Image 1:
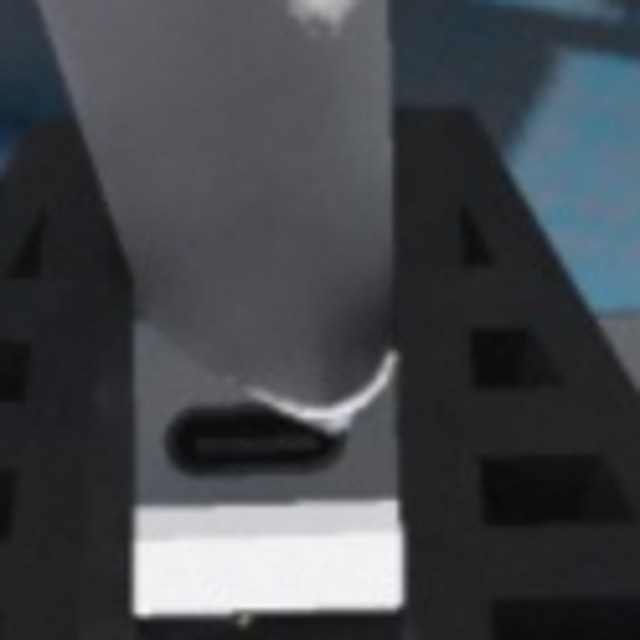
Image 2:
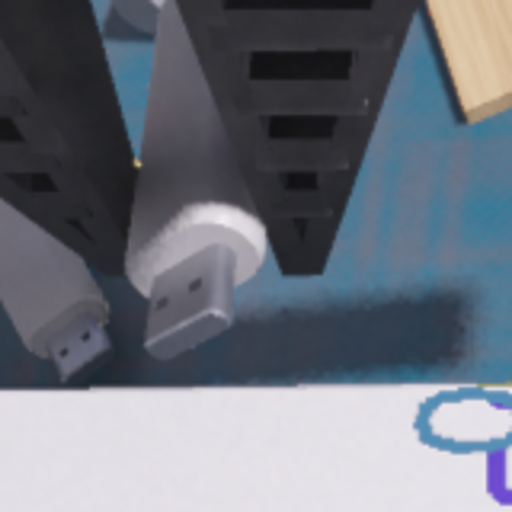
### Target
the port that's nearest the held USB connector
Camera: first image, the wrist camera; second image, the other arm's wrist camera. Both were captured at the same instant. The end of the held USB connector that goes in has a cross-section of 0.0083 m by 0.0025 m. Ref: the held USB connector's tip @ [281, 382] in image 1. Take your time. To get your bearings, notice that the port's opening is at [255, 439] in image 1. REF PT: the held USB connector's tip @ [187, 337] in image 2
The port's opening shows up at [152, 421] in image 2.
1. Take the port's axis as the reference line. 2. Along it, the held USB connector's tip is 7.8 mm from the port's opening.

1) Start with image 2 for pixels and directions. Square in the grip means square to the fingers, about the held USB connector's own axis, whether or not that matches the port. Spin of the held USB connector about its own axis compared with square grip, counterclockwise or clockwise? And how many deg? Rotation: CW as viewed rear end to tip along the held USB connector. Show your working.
Across its tip, its midline runs from [175, 328] to [199, 346]
Square in the fingers, that would run from [182, 326] to [191, 348]
So it's rolled about 31° clockwise
So: 31° clockwise
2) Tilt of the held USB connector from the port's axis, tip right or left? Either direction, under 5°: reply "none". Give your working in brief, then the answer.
Tip at [187, 337]
20 mm back along its center line: [206, 149]
If it were straight, that would be at [209, 148]
The difference has a component of 3.2 px left
At about 12.54 px/mm, that's 3.2 / 12.54 = 0.3 mm
Its rear end leans asin(0.3 / 20) = 1° that way, so its tip points right
So: none
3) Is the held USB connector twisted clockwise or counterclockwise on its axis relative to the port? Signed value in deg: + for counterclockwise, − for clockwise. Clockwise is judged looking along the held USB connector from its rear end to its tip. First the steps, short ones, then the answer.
Across its tip, its midline runs from [175, 328] to [199, 346]
Matched to the port, that would run from [182, 326] to [191, 348]
So it's rolled about 31° clockwise
So: -31
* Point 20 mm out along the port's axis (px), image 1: [223, 279]
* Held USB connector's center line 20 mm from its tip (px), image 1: [245, 191]
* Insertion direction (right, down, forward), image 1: [0.01, 0.38, 0.93]
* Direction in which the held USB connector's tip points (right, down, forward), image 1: [0.02, 0.38, 0.93]
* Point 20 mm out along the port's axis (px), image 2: [178, 219]
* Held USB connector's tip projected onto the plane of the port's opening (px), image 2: [177, 421]
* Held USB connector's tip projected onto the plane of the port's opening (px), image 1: [289, 437]
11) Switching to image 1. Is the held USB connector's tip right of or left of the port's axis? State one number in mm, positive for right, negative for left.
1.8
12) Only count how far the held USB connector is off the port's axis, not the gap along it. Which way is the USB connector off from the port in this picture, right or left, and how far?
Right, 1.8 mm
